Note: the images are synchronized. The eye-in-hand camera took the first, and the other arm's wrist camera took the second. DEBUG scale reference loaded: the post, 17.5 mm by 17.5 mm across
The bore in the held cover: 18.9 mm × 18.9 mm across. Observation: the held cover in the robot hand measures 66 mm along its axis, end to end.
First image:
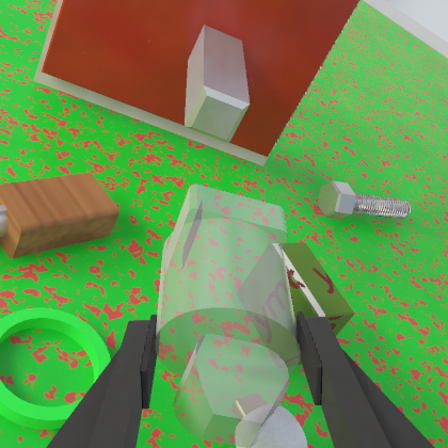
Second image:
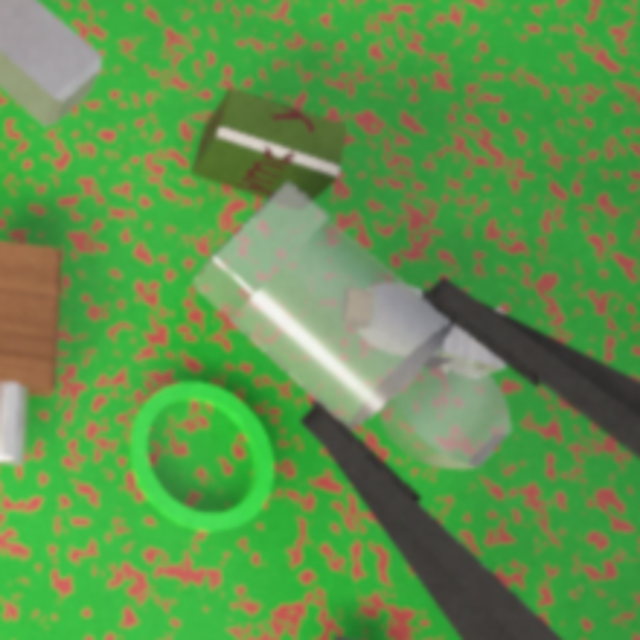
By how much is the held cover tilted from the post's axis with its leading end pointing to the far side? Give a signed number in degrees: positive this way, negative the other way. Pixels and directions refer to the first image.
+2
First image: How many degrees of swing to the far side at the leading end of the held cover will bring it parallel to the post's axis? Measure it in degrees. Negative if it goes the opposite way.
-2
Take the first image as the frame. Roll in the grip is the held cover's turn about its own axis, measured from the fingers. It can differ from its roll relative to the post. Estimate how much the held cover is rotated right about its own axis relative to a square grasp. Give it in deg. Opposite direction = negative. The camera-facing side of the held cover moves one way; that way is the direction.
+18
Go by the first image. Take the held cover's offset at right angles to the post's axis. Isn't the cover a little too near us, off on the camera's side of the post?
No
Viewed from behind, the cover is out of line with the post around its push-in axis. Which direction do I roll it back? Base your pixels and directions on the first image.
Clockwise
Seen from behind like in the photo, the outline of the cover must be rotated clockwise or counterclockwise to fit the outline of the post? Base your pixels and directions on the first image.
clockwise
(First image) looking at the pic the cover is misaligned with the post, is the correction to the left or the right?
to the left
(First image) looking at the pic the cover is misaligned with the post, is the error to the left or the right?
to the right
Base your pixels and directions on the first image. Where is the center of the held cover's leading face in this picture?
(223, 232)
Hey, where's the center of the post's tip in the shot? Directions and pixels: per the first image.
(216, 118)
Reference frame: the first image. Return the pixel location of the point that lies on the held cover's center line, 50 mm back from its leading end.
(229, 368)
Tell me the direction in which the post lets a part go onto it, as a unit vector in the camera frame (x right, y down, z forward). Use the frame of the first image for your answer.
[-0.01, -0.58, 0.81]
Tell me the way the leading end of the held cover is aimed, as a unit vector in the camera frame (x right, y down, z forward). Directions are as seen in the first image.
[-0.02, -0.55, 0.84]
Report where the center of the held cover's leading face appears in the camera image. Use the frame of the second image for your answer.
(238, 233)
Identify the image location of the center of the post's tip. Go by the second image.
(77, 96)
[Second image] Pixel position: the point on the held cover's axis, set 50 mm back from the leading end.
(419, 392)
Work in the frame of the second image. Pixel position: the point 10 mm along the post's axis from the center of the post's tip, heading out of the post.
(107, 122)
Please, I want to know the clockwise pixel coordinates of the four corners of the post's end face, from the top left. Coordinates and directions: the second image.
(63, 101), (100, 68), (90, 92), (55, 123)
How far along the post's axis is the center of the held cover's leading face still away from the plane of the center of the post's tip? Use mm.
50.0 mm
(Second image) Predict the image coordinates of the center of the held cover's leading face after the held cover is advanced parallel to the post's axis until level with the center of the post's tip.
(85, 99)
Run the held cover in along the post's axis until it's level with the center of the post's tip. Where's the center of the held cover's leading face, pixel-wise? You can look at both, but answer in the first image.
(219, 142)
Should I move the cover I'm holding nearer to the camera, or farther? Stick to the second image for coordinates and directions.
I should move it nearer.
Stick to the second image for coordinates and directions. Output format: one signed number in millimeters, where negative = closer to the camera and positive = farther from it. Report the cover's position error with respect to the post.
9.9
